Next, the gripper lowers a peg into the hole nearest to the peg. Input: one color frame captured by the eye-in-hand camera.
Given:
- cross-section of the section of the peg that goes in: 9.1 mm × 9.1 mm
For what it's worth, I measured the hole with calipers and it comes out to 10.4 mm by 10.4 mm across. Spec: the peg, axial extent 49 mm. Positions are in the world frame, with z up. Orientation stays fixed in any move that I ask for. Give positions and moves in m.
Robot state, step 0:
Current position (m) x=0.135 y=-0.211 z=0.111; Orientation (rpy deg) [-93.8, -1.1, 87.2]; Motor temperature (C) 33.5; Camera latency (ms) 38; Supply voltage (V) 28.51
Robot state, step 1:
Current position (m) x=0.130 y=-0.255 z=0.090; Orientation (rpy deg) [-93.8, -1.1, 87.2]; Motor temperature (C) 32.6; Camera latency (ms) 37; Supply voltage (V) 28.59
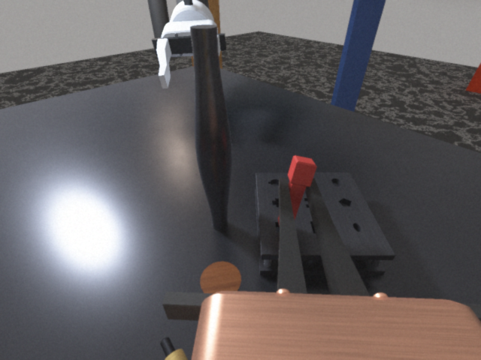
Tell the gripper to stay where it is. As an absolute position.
x=0.130 y=-0.255 z=0.090
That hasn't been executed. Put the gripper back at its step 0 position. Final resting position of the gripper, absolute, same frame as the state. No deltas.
x=0.135 y=-0.211 z=0.111
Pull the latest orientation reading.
[-93.8, -1.1, 87.2]
